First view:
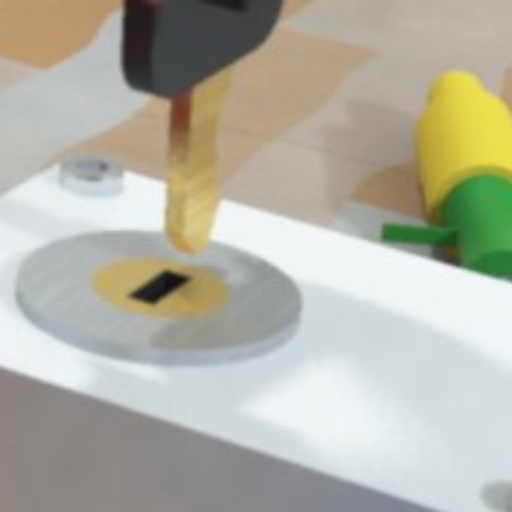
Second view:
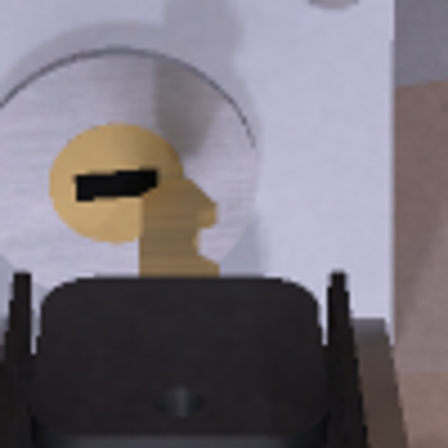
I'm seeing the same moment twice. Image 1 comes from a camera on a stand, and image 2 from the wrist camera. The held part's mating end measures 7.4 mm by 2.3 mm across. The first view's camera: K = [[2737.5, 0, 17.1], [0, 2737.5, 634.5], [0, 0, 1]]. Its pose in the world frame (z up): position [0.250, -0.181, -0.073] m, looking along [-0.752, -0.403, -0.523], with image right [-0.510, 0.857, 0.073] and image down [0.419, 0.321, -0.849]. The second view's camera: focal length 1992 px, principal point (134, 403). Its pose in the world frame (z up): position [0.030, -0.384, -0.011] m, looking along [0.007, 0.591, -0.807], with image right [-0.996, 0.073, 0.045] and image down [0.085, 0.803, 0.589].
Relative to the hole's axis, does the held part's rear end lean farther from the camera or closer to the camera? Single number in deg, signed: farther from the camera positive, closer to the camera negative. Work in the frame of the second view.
-1

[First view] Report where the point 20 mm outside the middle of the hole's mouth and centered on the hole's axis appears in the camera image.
(181, 89)

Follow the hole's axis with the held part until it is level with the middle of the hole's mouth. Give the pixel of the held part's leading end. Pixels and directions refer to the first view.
(189, 267)

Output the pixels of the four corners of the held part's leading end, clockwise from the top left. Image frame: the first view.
(175, 249), (187, 241), (207, 247), (195, 255)

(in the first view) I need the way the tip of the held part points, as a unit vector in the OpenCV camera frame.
[-0.02, 0.83, 0.56]

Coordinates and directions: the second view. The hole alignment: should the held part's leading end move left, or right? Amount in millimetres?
Left, 6.1 mm

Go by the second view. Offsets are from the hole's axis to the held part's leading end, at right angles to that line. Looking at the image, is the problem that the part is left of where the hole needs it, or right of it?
It's right of it.

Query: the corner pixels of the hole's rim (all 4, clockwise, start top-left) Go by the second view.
(74, 174), (157, 167), (159, 194), (76, 201)

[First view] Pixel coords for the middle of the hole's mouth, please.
(159, 287)

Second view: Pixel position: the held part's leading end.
(180, 190)

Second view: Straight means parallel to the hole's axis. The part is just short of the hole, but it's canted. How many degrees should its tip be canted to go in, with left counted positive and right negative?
+4°

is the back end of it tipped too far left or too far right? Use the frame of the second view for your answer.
left

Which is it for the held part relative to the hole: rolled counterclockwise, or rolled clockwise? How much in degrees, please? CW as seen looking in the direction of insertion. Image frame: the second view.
Clockwise, 4°

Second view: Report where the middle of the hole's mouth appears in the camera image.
(117, 184)

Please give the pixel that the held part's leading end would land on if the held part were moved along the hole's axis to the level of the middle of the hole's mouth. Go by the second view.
(179, 179)

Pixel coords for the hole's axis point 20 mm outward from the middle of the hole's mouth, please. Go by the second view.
(125, 296)

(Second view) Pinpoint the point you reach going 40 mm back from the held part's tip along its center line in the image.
(179, 433)

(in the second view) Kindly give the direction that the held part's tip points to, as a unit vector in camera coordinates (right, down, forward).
[0.02, -0.58, 0.82]

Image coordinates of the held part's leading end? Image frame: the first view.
(191, 248)

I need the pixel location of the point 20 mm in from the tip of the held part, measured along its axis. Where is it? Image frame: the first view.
(203, 54)

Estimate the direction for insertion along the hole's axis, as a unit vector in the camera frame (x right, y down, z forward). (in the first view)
[-0.07, 0.85, 0.52]

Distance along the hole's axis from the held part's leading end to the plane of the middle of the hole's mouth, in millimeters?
2.0 mm

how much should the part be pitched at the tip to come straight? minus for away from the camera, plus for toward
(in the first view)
+3°

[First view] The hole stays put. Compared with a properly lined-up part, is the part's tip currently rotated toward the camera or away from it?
The tip is rotated 3° away from the camera.
